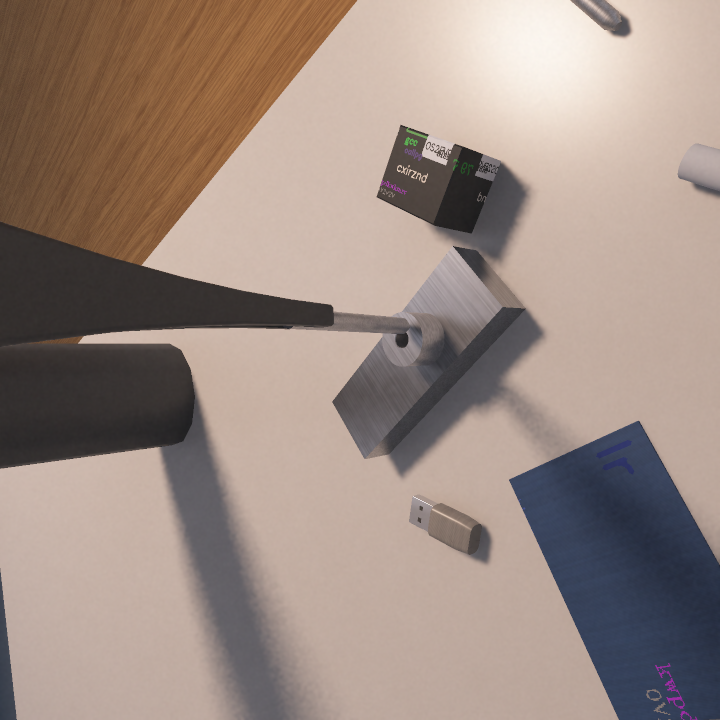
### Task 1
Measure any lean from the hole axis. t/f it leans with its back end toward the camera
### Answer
true

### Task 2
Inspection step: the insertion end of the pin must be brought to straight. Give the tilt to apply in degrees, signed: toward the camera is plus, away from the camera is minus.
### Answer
11°

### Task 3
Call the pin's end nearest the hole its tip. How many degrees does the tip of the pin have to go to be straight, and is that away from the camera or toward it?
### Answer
11°, toward the camera

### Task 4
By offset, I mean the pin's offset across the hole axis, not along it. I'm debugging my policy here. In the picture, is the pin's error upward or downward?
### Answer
Upward

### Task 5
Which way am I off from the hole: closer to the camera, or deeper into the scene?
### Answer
Closer to the camera.

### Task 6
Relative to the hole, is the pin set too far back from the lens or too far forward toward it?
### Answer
Too far forward toward the lens, 3.9 mm.

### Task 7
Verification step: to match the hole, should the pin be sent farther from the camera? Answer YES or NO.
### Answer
YES
